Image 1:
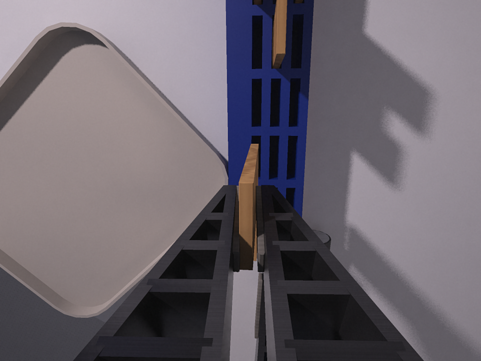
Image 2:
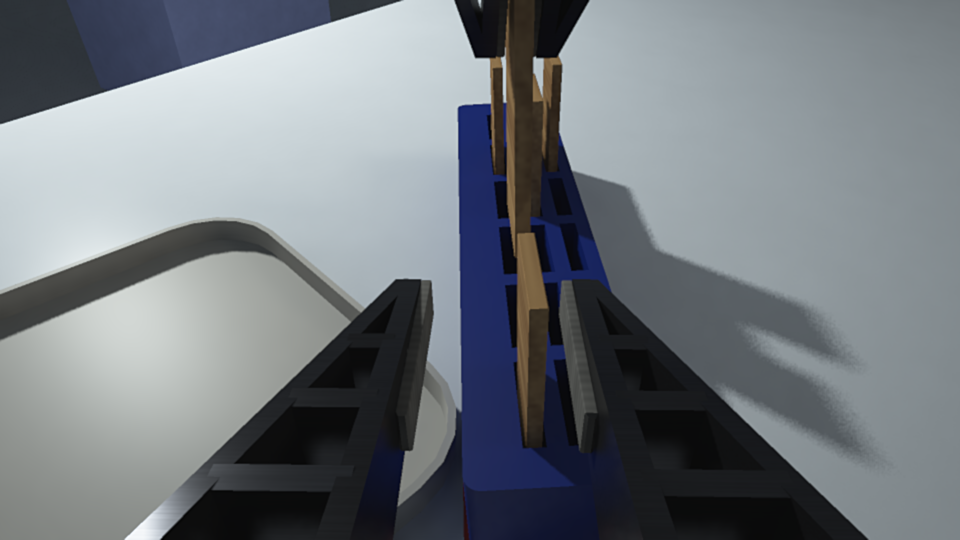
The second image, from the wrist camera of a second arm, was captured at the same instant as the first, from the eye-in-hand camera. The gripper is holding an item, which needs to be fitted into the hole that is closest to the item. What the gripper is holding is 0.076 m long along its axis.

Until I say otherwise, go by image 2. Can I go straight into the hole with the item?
Yes. It's lined up and straight, so slide it straight in.
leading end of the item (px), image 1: (254, 168)
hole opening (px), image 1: (256, 157)
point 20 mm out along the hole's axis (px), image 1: (255, 164)
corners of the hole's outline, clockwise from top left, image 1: (251, 135), (261, 135), (260, 179), (251, 179)
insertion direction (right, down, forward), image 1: [0.08, -0.26, 0.96]
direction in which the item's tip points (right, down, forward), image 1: [0.08, -0.26, 0.96]
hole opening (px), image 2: (517, 314)
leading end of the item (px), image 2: (517, 228)
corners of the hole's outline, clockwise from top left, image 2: (504, 285), (523, 284), (532, 346), (511, 347)
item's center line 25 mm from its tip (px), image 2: (518, 146)
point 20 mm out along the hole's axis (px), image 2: (517, 264)
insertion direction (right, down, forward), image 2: [0.04, 0.78, 0.63]
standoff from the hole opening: 32.3 mm
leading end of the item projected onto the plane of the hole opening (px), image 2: (517, 313)
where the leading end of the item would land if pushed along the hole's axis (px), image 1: (256, 157)
